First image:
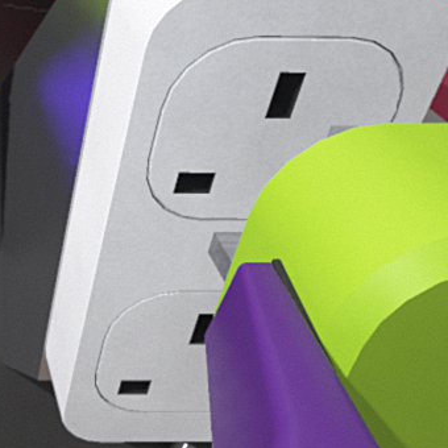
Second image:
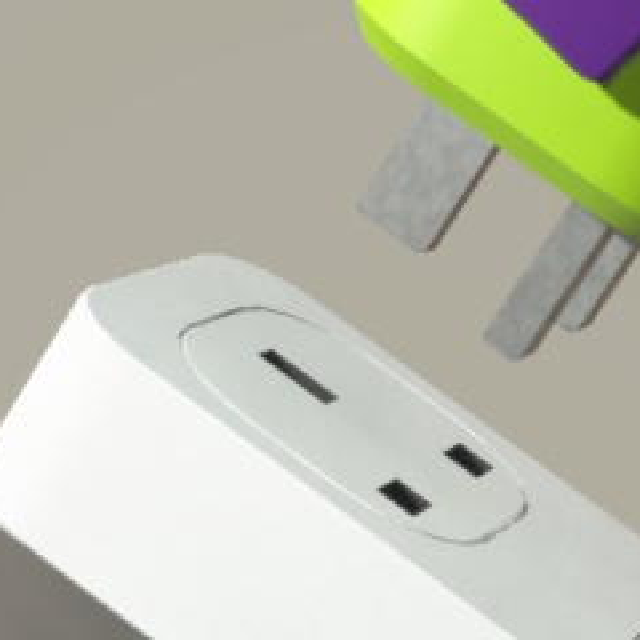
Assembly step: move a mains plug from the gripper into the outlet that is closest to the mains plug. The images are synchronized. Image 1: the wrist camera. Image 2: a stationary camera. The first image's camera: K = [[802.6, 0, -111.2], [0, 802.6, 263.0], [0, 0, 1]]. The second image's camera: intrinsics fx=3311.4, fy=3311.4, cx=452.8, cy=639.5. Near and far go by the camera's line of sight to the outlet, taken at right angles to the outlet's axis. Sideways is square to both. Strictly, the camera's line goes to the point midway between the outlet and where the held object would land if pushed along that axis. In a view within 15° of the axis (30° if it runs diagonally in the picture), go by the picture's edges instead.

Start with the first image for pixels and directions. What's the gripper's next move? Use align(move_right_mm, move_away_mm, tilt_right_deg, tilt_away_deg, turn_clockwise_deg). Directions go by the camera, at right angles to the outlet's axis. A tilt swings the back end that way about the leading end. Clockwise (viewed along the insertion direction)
align(0.1, -0.1, 0, 0, 0)
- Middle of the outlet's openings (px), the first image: [271, 136]
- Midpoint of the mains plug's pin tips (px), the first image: [316, 190]
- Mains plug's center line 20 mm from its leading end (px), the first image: [381, 270]
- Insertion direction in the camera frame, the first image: [-0.02, -0.61, 0.79]
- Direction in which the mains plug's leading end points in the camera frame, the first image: [-0.02, -0.61, 0.79]
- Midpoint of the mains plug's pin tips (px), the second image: [456, 276]
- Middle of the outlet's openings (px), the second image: [359, 421]
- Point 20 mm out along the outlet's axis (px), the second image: [469, 253]
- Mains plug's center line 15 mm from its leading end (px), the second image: [541, 146]
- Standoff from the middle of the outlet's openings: 17.4 mm
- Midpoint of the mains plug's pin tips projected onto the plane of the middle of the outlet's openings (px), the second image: [360, 422]
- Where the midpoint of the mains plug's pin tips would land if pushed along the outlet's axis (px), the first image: [270, 136]
